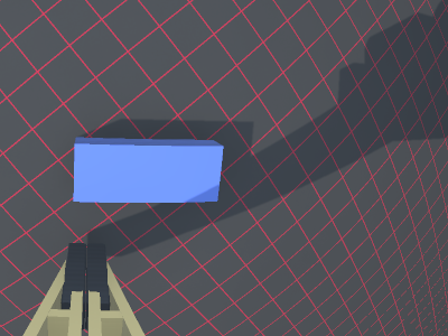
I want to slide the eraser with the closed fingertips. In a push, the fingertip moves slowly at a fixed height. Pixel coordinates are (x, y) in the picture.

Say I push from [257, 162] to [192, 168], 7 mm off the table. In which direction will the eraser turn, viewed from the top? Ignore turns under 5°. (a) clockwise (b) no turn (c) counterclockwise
b
